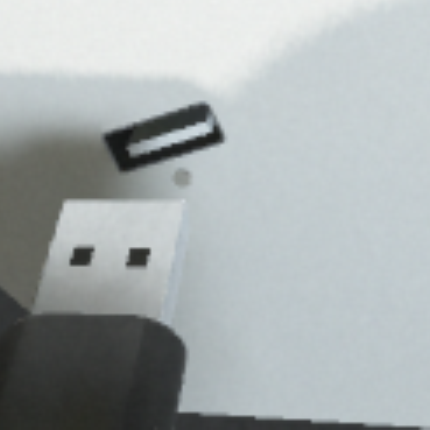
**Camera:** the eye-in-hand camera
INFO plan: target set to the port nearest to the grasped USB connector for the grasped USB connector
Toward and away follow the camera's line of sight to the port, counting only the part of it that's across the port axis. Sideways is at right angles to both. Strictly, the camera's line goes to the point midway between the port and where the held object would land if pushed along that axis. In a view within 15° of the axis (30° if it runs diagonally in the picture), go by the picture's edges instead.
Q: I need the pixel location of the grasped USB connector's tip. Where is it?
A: [128, 213]

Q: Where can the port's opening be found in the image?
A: [163, 137]

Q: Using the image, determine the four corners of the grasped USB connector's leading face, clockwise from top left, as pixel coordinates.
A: [64, 197], [186, 199], [191, 228], [71, 226]

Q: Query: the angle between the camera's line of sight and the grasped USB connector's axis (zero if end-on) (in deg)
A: 58

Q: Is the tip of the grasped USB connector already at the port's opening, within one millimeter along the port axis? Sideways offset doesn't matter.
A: No

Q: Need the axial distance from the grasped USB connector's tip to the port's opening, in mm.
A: 10.1

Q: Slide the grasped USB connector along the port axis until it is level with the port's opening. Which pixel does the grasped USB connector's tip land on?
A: [156, 139]

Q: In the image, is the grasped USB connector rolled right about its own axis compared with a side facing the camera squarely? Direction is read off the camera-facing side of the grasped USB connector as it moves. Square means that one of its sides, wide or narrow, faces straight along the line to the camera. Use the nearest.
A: No

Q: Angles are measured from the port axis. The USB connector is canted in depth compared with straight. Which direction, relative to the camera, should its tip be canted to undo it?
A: Away from the camera

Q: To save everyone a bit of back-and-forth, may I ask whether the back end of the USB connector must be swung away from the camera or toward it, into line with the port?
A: Toward

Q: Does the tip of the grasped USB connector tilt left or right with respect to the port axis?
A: Left

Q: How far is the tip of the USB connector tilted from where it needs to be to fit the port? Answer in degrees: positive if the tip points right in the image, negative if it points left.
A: -7°

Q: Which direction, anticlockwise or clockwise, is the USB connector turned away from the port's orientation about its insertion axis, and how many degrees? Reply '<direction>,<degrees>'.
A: clockwise,22

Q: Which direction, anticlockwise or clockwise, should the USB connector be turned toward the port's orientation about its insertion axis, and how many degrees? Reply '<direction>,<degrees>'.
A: anticlockwise,22
